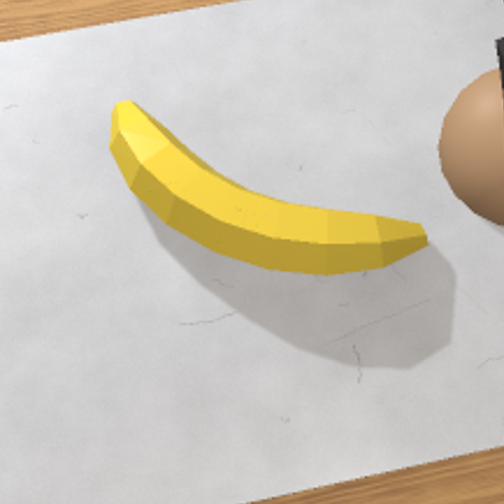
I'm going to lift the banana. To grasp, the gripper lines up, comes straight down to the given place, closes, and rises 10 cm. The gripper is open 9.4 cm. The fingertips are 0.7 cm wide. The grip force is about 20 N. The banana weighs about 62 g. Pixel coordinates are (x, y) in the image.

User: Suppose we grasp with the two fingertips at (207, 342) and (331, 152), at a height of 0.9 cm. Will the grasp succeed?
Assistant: Yes
